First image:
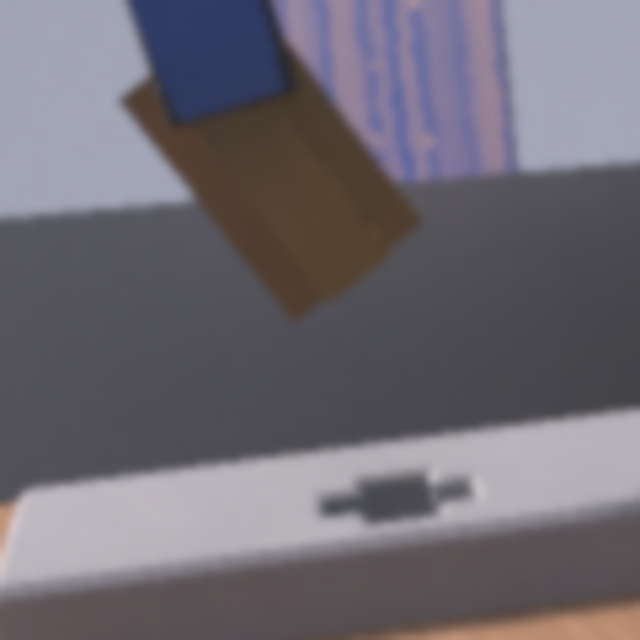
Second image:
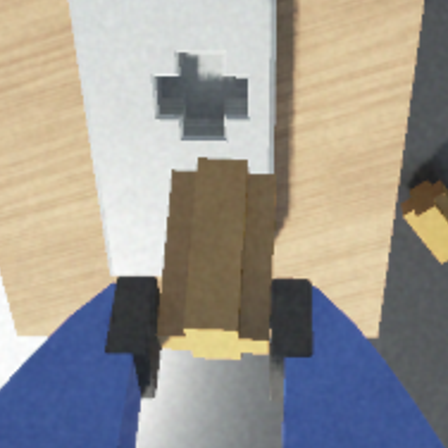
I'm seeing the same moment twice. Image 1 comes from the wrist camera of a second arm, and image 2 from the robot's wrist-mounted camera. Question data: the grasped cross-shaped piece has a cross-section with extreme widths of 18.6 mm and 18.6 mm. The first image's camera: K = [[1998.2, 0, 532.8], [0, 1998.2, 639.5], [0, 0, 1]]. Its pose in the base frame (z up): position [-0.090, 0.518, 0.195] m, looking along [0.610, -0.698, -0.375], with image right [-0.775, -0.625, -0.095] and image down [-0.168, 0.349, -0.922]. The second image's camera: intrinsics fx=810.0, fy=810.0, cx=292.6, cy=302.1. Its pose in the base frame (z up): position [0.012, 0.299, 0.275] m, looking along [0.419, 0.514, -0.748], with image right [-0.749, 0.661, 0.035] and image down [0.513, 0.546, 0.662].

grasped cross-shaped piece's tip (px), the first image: (357, 268)
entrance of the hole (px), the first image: (399, 495)
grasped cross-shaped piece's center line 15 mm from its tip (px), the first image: (275, 161)
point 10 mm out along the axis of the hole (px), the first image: (389, 417)
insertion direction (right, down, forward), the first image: [0.10, 0.92, 0.38]
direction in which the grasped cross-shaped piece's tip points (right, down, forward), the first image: [0.59, 0.74, 0.32]
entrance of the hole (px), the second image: (202, 97)
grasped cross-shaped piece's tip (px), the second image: (225, 183)
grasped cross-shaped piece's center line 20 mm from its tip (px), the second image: (218, 286)
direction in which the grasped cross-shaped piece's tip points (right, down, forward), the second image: [0.04, -0.95, 0.31]
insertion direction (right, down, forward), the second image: [-0.03, -0.66, 0.75]
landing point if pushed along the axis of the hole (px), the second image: (229, 105)
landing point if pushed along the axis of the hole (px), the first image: (388, 510)

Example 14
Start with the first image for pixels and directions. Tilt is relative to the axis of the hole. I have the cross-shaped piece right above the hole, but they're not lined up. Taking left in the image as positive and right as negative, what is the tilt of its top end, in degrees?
31°

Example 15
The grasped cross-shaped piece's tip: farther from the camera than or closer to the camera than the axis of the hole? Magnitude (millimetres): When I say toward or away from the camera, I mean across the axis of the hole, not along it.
5.7 mm closer

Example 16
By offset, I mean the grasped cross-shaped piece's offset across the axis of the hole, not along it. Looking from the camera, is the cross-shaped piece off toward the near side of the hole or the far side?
Near side

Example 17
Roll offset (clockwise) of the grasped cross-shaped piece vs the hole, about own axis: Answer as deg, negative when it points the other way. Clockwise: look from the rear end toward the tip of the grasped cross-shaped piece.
0

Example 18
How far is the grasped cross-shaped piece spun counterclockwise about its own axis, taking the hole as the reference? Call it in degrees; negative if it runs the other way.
0
